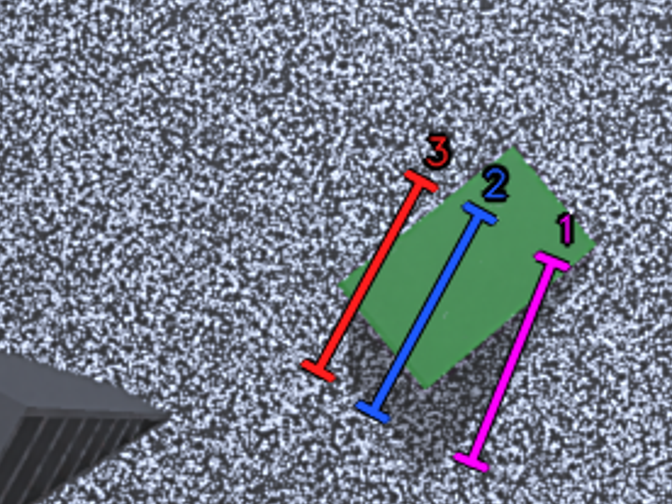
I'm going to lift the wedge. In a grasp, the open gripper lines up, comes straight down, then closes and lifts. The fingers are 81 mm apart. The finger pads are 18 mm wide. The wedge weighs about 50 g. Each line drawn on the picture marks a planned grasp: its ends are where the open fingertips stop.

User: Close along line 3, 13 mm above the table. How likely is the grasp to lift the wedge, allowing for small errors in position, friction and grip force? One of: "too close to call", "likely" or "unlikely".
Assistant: unlikely
